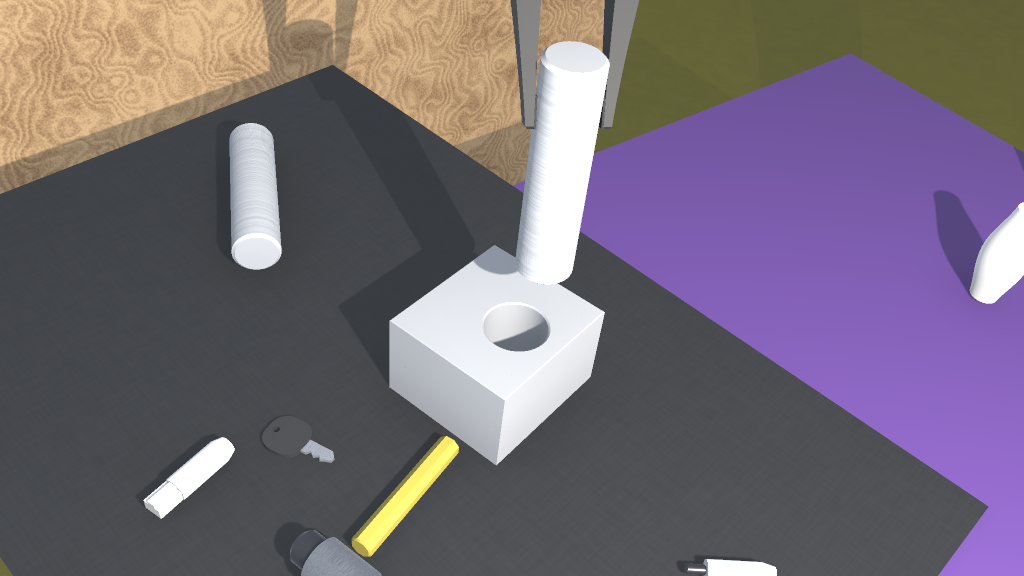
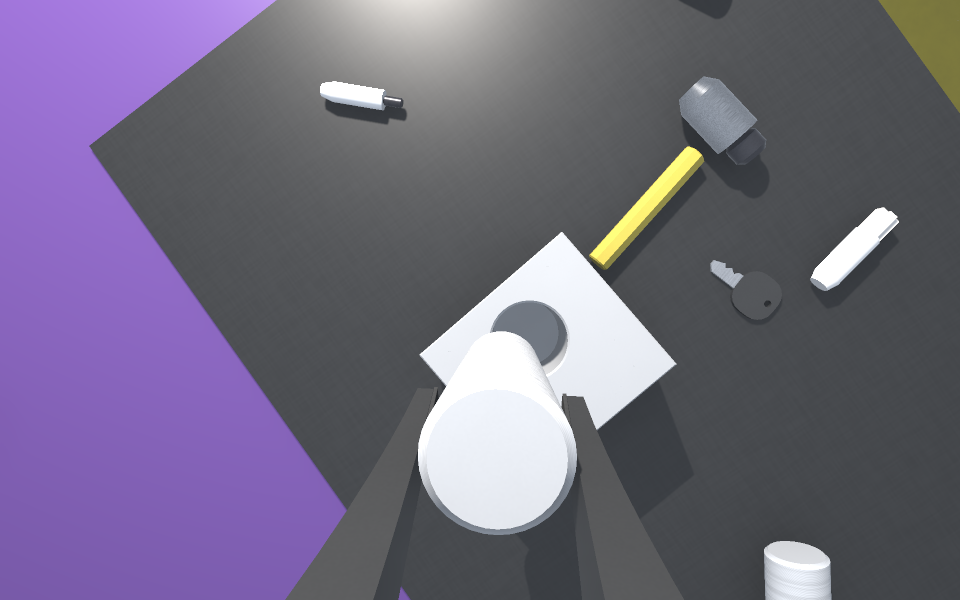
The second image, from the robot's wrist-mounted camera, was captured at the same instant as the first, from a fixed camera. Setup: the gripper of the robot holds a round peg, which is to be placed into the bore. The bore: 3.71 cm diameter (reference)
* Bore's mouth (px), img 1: (516, 326)
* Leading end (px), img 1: (543, 267)
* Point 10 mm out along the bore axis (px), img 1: (517, 313)
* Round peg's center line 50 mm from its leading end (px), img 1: (554, 195)
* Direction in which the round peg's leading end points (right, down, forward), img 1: [-0.09, 0.72, 0.68]
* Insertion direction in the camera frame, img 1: [-0.09, 0.72, 0.68]
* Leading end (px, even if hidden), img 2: (501, 368)
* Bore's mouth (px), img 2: (529, 340)
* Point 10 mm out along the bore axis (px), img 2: (530, 342)
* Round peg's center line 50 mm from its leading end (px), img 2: (500, 389)
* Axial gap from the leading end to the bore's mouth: 36.6 mm
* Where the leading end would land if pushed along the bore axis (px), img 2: (501, 358)
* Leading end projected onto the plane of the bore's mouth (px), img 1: (536, 314)
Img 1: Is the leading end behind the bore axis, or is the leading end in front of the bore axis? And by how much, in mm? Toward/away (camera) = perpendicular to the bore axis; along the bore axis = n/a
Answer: Behind, 11.9 mm
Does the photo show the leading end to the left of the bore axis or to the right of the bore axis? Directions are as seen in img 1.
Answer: Right
